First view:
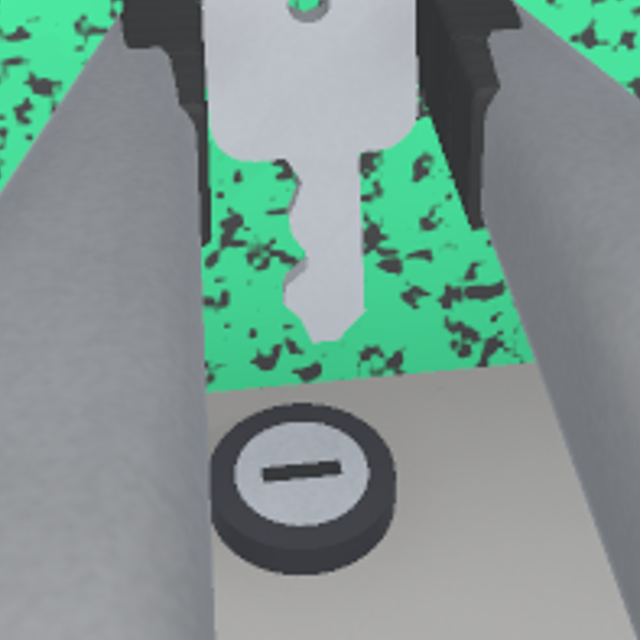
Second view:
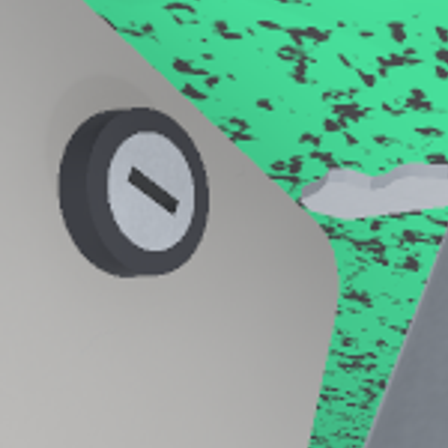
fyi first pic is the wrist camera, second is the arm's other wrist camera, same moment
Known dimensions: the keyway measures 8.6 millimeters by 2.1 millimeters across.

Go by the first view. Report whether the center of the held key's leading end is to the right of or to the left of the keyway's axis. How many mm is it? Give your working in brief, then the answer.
Leading end at (323, 335), keyway at (301, 471)
Gap along the axis ≈ 18.7 mm
Pushed straight in, it lands at (324, 478)
Its miss has a component of 22.3 px to the right
Scale that way ≈ 9.3 px/mm
Offset = 22.3 / 9.3 = 2.4 mm
Answer: 2.4 mm right
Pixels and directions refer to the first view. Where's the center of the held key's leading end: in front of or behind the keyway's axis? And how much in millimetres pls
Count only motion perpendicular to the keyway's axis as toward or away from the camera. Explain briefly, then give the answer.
The first view: leading end at (323, 335), keyway at (301, 471)
The second view: leading end at (306, 198), keyway at (153, 191)
Let g be the gap along the axis, d the offset away from the first view's camera, and s the offset to the right in the first view
s ≈ 2.4 mm
In the first view it looks 12.6 mm out along the axis: 0.71 g + 0.7 d - 0.01 s = 12.6
In the second view it looks 2.3 mm across the axis (down is positive): -0.76 d + 0.65 s = 2.3
Solving: g = 18.7 mm, d = -1.0 mm
Answer: 1.0 mm in front
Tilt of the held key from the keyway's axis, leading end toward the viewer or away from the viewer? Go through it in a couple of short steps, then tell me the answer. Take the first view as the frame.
If it were straight, the held key would be seen about 51° from end-on
It's seen about 53° from end-on
Its rear end leans 53 - 51 = 2° away from the viewer, so its leading end points toward the viewer
Answer: toward
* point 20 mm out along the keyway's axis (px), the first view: (300, 318)
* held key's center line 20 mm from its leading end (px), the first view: (315, 162)
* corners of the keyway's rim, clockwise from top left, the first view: (261, 467), (339, 459), (342, 475), (263, 483)
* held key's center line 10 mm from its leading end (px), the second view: (385, 188)
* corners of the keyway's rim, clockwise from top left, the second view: (132, 165), (178, 201), (173, 216), (126, 180)
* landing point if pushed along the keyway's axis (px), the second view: (162, 209)
